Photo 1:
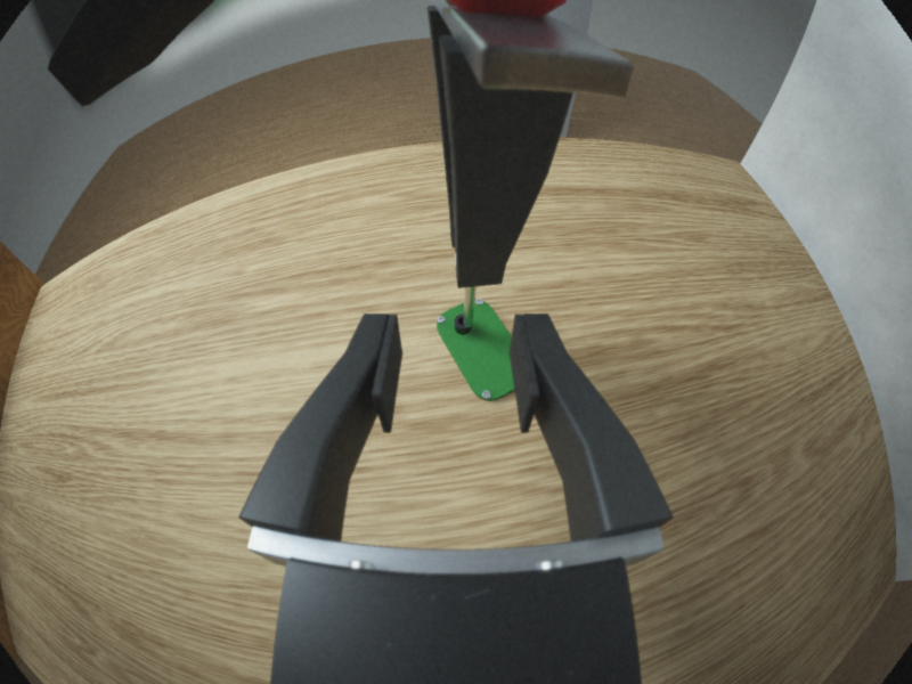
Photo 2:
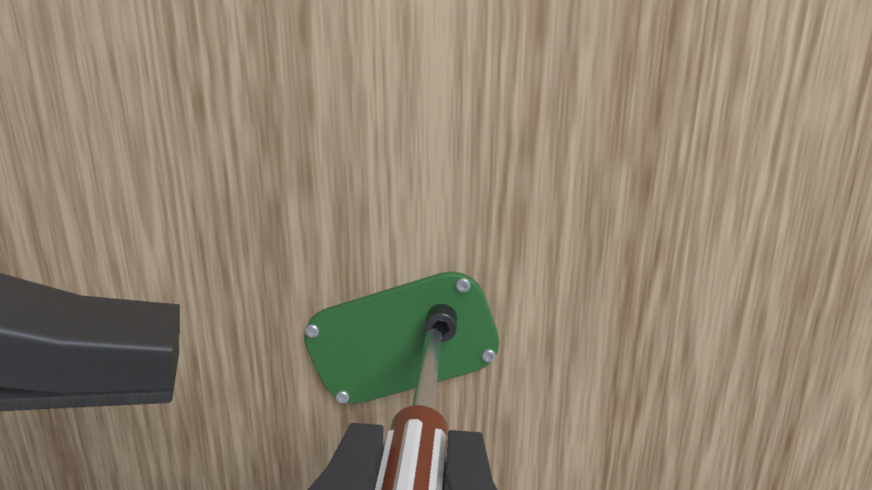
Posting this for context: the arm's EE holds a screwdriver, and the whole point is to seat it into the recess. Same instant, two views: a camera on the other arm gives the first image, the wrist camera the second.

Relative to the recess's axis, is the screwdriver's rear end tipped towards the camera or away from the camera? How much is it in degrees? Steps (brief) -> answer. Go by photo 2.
If it were straight, the screwdriver would be seen about 28° from end-on
It's seen about 29° from end-on
Its rear end leans 29 - 28 = 1° away from the camera, so its leading end points towards the camera
Answer: Away, 1°
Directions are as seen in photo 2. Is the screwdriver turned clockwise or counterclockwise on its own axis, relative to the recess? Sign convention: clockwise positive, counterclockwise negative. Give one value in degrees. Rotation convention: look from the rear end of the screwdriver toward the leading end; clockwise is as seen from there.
22
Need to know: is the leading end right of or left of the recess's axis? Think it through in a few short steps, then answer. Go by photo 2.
Leading end at (433, 335), recess at (440, 328)
Gap along the axis ≈ 0.2 mm
Pushed straight in, it lands at (433, 335)
Its miss has a component of 5.8 px left
Scale that way ≈ 2.93 px/mm
Offset = 5.8 / 2.93 = 2.0 mm
Answer: Left
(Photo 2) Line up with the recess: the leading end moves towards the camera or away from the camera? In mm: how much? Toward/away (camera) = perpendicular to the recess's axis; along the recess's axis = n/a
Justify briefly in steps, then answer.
Photo 2: leading end at (433, 335), recess at (440, 328)
Photo 1: leading end at (467, 323), recess at (462, 321)
Let g be the gap along the axis, d the offset away from photo 2's camera, and s the offset to the right in photo 2
s ≈ -2.0 mm
In photo 2 it looks 2.7 mm out along the axis: 0.45 g + 0.89 d + 0.01 s = 2.7
In photo 1 it looks 3.0 mm across the axis (right is positive): 1.0 d - 0.06 s = 3.0
Solving: g = 0.3 mm, d = 2.9 mm
Answer: Towards, 2.9 mm
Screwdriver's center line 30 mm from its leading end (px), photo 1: (470, 296)
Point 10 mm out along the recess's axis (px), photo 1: (463, 312)
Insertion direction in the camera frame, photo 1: [0.01, 0.44, 0.90]
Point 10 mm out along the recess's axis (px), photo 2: (438, 342)
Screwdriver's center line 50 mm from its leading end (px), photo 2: (419, 427)
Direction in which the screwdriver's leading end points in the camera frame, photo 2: [0.07, -0.34, 0.94]
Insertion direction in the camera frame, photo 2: [0.06, -0.32, 0.94]
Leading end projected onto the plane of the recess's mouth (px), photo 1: (467, 323)
